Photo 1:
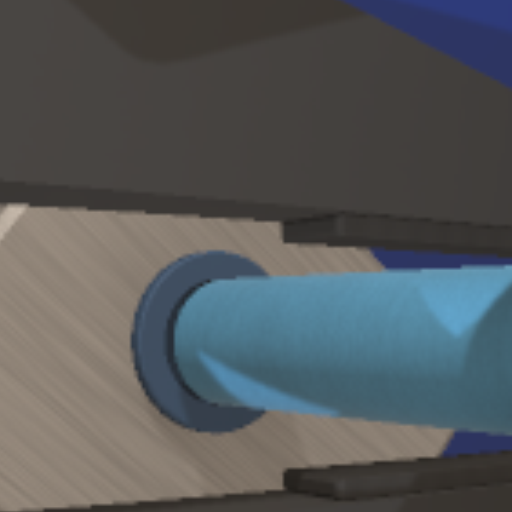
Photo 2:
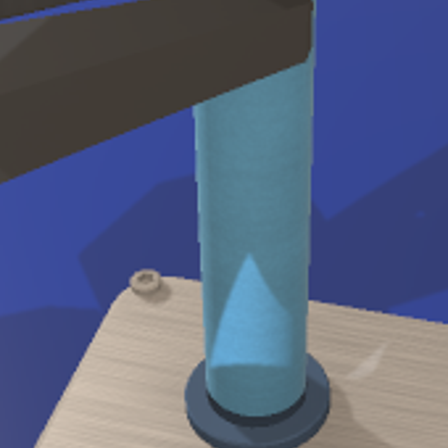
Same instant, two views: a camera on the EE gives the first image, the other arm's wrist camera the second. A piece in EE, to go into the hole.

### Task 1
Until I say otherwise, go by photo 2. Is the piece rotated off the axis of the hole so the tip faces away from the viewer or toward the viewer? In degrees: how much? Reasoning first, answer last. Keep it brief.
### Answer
If it were straight, the piece would be seen about 43° from end-on
It's seen about 44° from end-on
Its rear end leans 44 - 43 = 1° away from the viewer, so its tip points toward the viewer
Answer: toward, 1°
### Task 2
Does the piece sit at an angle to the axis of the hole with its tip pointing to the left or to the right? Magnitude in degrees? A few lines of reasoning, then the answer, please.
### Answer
Tip at (256,379)
50 mm back along its center line: (253,139)
If it were straight, that would be at (237,141)
The difference has a component of 16.2 px to the right
At about 6.92 px/mm, that's 16.2 / 6.92 = 2.3 mm
Its rear end leans asin(2.3 / 50) = 3° that way, so its tip points to the left
Answer: left, 3°
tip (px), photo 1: (227,341)
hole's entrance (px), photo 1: (219,342)
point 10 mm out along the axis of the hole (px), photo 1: (250,342)
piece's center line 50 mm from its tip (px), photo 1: (442,348)
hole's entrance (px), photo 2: (257,389)
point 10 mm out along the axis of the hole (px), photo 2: (253,348)
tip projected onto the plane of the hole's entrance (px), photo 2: (257,389)
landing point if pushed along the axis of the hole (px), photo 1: (219,341)
